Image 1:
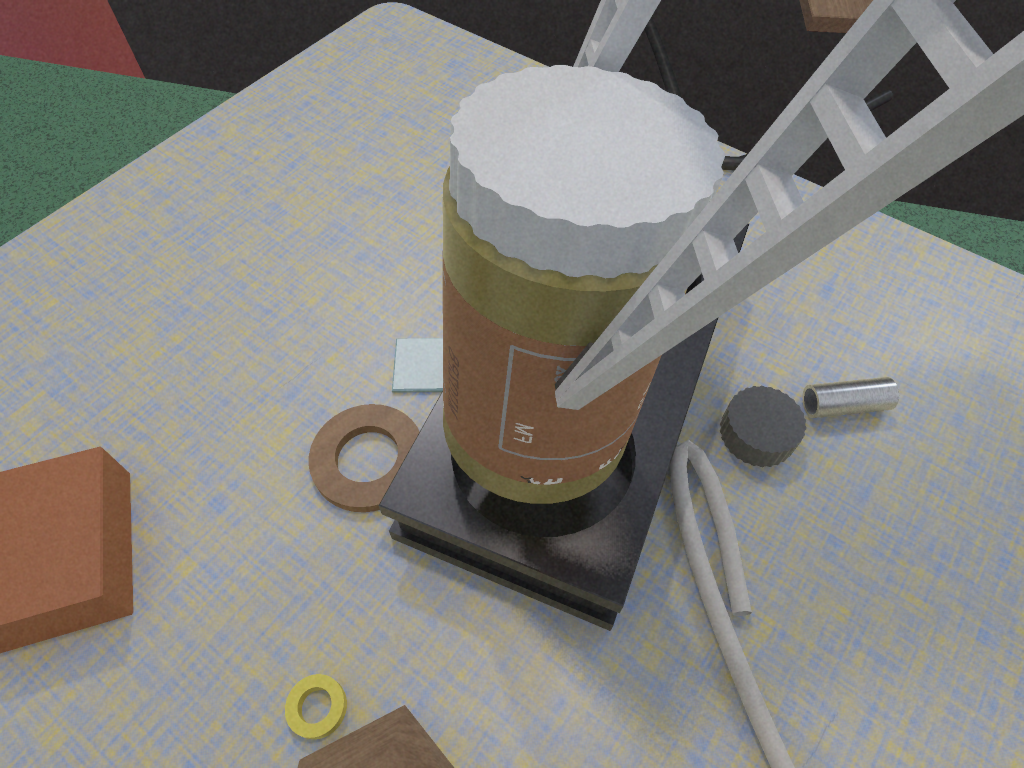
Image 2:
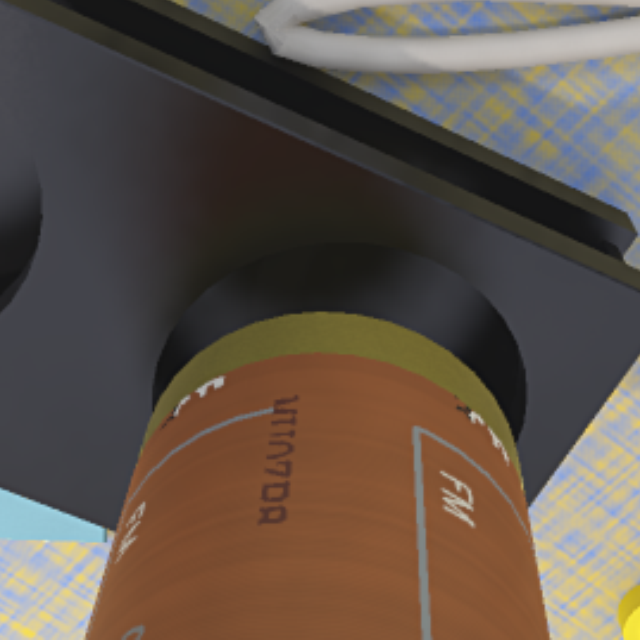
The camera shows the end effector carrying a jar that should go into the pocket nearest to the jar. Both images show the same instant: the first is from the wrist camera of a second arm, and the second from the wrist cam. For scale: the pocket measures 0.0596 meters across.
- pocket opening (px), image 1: (543, 448)
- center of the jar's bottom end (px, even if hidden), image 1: (534, 424)
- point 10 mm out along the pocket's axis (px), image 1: (544, 433)
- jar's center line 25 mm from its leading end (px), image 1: (543, 375)
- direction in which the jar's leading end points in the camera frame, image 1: [-0.08, 0.61, 0.79]
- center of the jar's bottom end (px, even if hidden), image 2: (329, 472)
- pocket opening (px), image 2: (339, 405)
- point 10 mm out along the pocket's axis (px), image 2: (342, 446)
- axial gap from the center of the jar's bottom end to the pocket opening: 12.2 mm
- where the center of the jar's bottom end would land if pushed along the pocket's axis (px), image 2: (325, 420)
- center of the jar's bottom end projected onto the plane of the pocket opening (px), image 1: (533, 443)
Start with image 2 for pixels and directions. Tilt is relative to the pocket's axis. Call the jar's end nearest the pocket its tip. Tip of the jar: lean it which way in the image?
Left
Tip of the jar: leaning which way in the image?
Right
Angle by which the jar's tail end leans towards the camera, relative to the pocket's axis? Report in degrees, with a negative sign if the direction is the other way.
5
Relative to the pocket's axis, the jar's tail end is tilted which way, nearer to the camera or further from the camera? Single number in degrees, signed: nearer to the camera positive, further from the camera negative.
5
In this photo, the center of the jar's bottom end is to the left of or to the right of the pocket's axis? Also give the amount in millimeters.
left, 2.3 mm
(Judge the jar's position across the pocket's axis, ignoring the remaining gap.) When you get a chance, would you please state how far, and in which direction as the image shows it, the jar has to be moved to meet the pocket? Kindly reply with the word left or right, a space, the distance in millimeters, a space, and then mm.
right 2.3 mm
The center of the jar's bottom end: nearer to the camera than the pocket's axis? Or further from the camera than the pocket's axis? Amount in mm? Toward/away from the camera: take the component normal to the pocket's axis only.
further, 2.8 mm
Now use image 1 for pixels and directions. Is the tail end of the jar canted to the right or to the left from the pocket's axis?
right
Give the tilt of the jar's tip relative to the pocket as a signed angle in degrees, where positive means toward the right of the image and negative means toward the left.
-4°
